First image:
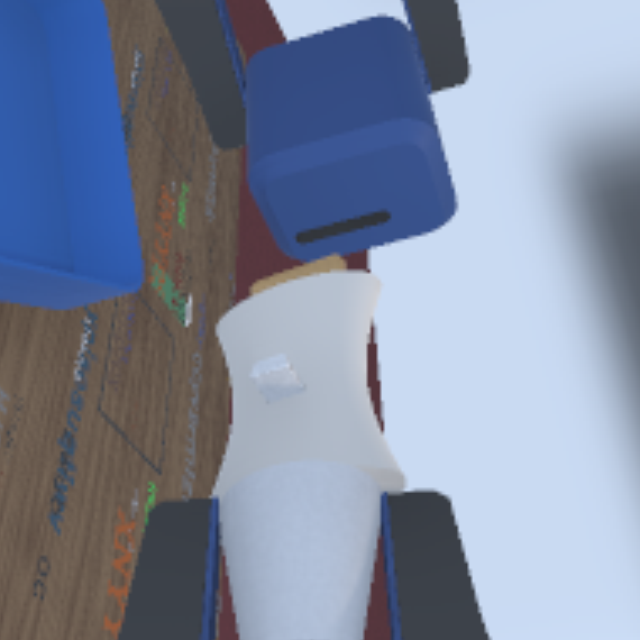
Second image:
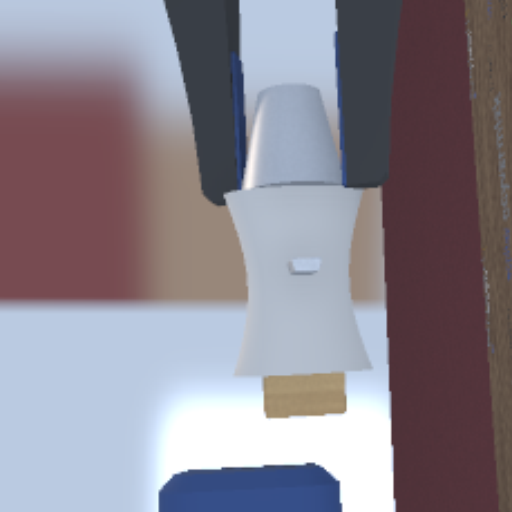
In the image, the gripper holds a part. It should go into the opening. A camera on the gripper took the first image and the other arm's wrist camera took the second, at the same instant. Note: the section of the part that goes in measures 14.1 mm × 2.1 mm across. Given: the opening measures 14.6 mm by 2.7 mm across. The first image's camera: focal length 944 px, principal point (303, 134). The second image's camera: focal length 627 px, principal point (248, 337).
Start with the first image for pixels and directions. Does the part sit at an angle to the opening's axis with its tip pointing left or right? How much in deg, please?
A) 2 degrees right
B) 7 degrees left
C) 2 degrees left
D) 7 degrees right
A
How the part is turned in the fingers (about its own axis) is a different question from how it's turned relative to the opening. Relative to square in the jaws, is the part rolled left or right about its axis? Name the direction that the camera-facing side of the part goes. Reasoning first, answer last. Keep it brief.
Across its tip, its midline runs from (254, 287) to (340, 258)
Square in the fingers, that would run from (250, 275) to (344, 271)
So it's rolled about 21° left
So: Left
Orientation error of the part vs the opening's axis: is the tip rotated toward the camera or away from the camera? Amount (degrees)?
8 degrees away
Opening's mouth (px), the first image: (342, 227)
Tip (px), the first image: (297, 273)
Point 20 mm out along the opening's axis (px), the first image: (357, 337)
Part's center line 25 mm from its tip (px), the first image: (299, 412)
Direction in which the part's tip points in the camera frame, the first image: [-0.01, -0.54, 0.84]
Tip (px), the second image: (305, 415)
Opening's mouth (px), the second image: (267, 466)
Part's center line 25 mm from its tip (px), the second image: (298, 269)
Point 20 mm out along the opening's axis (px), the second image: (261, 351)
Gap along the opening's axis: 8.2 mm
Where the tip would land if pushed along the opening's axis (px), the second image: (309, 464)
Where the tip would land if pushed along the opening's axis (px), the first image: (294, 230)
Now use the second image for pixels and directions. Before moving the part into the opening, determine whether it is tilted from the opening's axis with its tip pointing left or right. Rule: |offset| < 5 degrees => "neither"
neither
